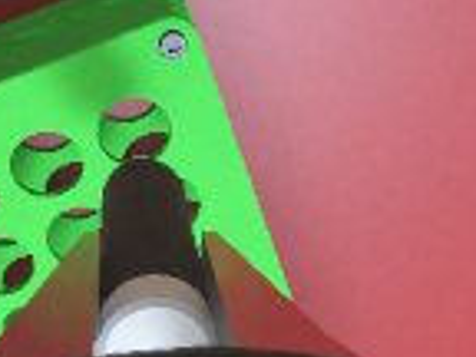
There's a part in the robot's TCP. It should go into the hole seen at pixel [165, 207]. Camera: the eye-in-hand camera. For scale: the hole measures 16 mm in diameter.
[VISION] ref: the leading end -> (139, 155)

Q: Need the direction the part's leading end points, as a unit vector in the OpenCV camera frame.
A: [0.00, -0.36, 0.93]
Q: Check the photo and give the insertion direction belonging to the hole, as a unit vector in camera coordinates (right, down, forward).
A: [-0.07, -0.56, 0.83]
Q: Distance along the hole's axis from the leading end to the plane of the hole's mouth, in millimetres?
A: 2 mm
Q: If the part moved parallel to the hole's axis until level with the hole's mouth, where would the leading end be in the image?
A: (138, 150)
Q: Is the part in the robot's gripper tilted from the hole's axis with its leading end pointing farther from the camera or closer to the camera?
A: farther
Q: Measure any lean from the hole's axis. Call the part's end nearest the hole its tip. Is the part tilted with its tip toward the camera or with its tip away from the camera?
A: It's tilted 13° with its tip away from the camera.
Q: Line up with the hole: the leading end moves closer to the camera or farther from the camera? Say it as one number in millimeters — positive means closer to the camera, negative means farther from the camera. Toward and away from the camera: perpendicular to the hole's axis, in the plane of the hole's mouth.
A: -15
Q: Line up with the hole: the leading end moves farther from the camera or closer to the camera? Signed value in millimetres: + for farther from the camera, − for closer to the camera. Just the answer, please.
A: +15
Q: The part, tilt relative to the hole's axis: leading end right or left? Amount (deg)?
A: right, 1°
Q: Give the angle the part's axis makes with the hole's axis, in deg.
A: 13°
